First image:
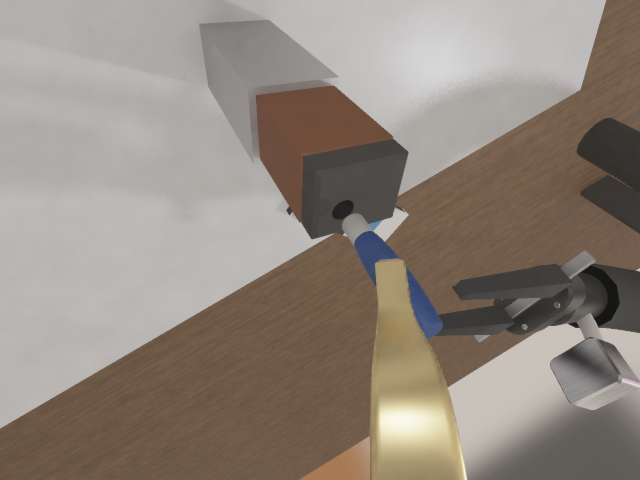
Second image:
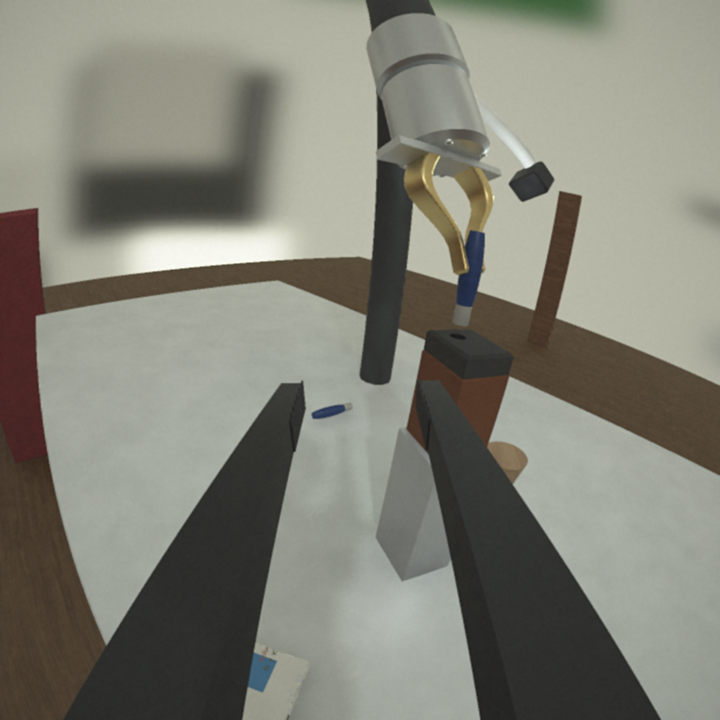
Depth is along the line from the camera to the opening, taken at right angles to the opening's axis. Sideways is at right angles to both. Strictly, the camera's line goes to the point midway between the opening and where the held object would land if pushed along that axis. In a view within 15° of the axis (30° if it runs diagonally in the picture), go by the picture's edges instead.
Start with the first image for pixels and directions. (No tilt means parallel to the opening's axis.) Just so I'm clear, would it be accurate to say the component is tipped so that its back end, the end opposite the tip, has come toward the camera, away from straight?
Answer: Yes
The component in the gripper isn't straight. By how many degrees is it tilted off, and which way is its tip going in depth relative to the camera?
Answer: 2.9°, tip away from the camera
